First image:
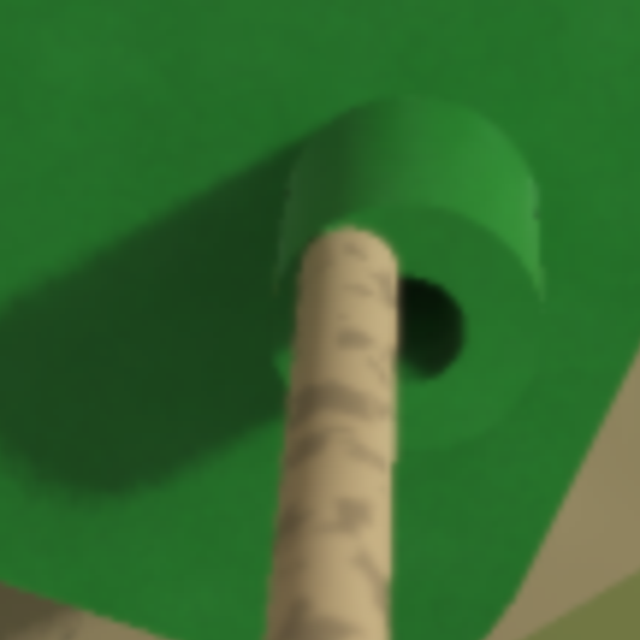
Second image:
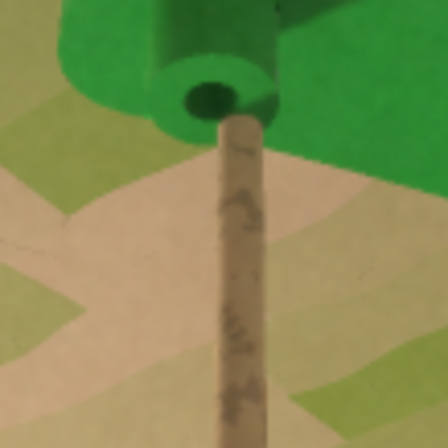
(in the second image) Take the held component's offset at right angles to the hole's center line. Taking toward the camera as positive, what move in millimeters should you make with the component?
3.2 mm
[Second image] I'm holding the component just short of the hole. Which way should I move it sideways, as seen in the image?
Left.
